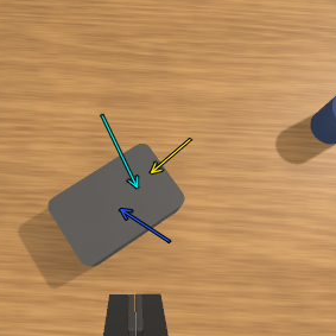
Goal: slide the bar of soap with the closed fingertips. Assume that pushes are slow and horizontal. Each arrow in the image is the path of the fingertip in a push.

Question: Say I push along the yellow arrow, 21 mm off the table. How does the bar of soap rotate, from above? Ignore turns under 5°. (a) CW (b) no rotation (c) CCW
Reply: b
